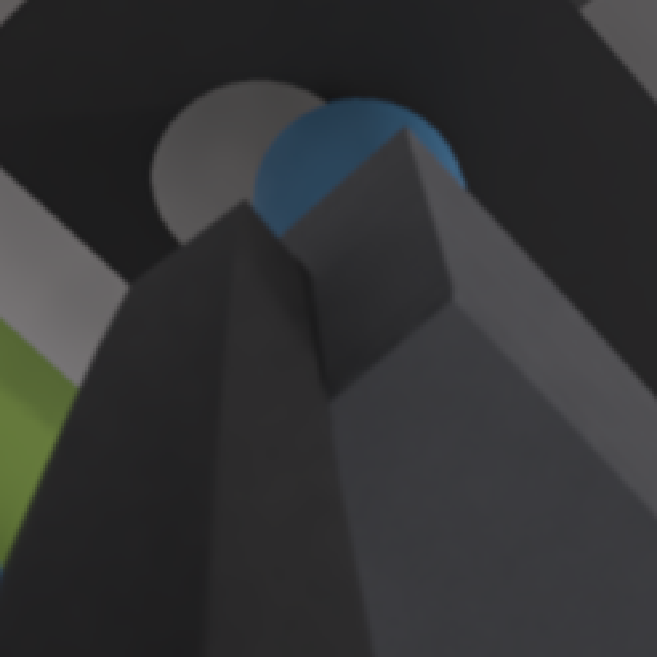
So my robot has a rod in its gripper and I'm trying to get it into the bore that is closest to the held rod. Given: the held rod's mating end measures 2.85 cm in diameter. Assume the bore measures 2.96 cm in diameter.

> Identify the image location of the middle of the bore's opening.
(258, 184)

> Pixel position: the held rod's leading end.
(357, 195)

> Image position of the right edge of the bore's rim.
(363, 165)

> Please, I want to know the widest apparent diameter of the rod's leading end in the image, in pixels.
178 px

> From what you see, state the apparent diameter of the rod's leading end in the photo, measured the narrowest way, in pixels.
168 px

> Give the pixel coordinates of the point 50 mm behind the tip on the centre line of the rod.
(381, 342)

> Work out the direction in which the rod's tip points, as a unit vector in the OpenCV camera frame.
[0.03, -0.45, 0.89]

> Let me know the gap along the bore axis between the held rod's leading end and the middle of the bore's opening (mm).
3.6 mm

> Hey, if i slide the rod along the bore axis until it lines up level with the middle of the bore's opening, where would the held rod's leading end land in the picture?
(355, 186)

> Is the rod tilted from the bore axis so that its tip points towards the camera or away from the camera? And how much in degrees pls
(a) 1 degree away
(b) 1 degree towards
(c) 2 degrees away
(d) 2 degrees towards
c

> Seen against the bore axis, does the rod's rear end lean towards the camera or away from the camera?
towards

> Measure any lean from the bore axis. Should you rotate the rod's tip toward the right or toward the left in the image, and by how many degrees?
Toward the left, 2°

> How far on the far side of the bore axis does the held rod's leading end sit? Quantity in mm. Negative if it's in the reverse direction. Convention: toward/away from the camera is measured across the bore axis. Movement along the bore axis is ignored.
2.9

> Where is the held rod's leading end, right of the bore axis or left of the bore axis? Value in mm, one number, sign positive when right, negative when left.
13.1

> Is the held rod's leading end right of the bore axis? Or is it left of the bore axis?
right
